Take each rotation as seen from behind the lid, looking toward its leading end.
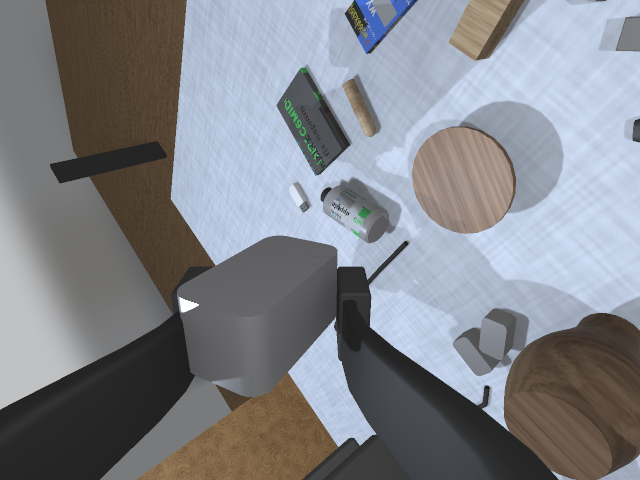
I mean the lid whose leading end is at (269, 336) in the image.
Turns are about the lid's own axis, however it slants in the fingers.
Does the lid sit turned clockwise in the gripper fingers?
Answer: yes
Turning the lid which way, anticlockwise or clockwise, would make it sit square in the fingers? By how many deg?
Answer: anticlockwise, 28 deg
